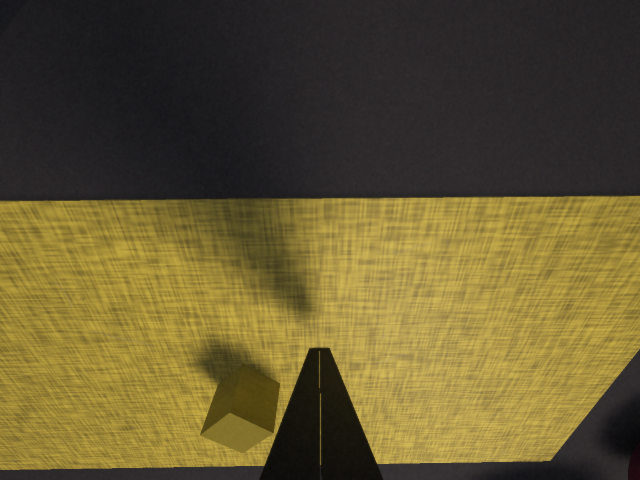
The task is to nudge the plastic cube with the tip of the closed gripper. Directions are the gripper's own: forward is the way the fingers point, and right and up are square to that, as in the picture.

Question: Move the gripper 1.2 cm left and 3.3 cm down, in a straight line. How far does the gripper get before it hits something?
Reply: All the way

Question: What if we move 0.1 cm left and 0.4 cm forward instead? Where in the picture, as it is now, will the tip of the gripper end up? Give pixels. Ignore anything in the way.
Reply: (317, 347)
